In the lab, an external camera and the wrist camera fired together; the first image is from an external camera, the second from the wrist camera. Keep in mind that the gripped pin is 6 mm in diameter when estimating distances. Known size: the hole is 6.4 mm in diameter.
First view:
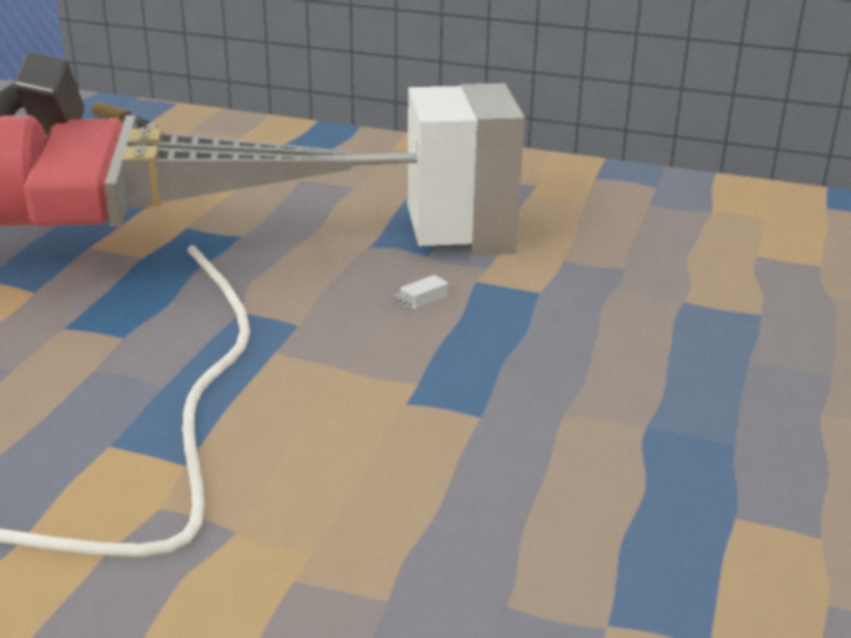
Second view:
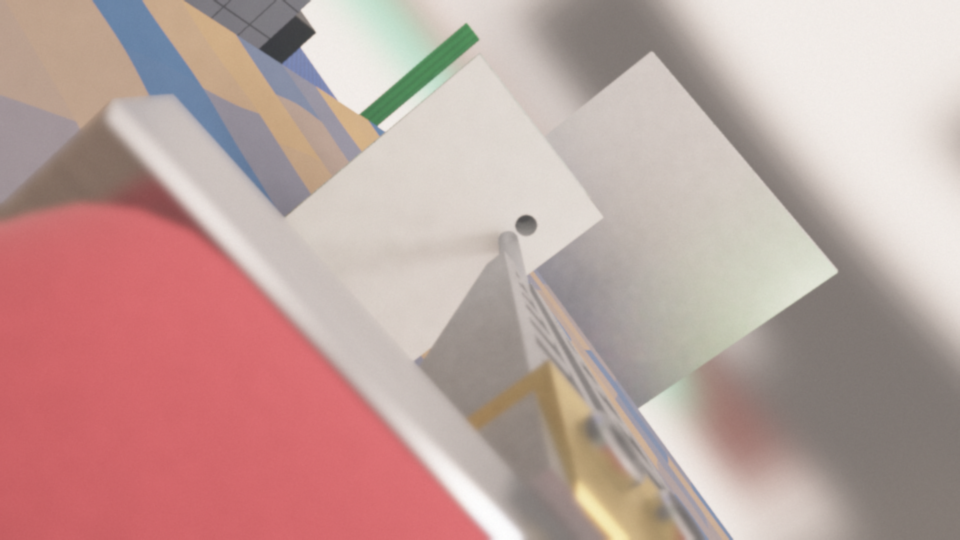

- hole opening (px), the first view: (417, 146)
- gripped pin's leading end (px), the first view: (416, 157)
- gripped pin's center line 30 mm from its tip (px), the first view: (363, 159)
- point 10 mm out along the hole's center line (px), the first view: (399, 146)
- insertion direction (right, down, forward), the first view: [0.99, -0.05, 0.12]
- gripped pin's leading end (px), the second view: (508, 240)
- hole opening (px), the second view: (526, 225)
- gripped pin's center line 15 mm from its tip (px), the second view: (510, 254)
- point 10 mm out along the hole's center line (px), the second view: (528, 233)
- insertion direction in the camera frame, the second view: [0.00, -0.28, 0.96]
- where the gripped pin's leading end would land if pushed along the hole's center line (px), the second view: (508, 240)
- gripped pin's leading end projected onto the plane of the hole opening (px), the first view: (417, 157)

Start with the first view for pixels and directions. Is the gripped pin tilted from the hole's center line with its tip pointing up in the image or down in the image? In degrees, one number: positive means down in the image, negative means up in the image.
0

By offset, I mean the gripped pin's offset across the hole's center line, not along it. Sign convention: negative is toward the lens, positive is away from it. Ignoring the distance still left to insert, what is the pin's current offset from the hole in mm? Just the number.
2.2

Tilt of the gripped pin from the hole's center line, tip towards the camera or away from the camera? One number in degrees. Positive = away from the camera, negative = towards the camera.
0
